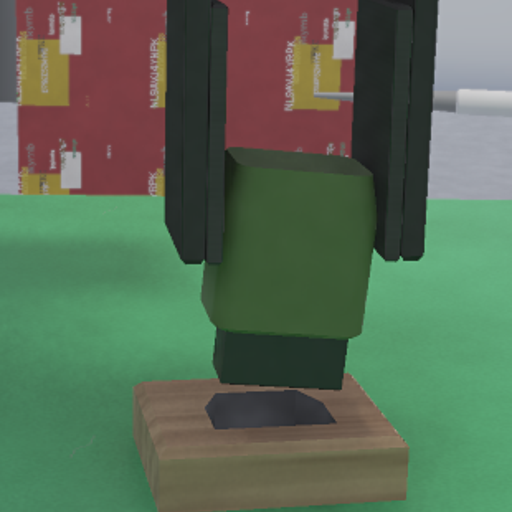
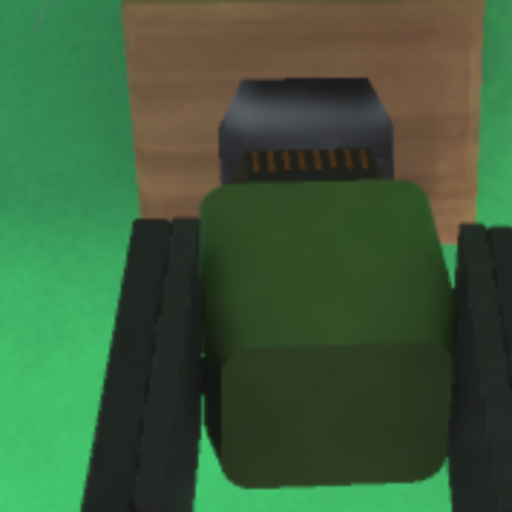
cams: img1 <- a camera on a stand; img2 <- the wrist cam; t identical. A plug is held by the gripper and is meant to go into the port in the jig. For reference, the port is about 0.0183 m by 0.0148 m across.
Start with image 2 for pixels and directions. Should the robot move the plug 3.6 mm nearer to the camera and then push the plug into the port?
Not yet. Tilt the plug's rear end 5.0° to the left, pivoting on its leading end. Roll it 2.3° anticlockwise, as seen from its rear end. Then make that move, and push it straight in.
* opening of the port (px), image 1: (265, 408)
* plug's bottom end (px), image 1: (272, 371)
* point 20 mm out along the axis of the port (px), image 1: (270, 280)
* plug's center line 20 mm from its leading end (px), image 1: (288, 239)
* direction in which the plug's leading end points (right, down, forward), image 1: [-0.11, 0.97, 0.23]
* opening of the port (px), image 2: (306, 140)
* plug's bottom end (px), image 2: (306, 208)
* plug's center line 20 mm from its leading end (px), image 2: (324, 331)
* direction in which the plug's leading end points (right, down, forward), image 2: [-0.08, -0.50, 0.86]
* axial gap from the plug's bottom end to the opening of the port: 7.2 mm
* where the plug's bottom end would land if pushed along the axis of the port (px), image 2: (307, 169)
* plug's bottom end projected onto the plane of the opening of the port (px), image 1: (271, 417)
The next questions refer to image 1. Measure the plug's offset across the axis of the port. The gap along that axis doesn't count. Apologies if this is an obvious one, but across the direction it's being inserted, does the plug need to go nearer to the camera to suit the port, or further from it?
further
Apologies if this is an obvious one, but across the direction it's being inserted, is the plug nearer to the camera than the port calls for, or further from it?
nearer
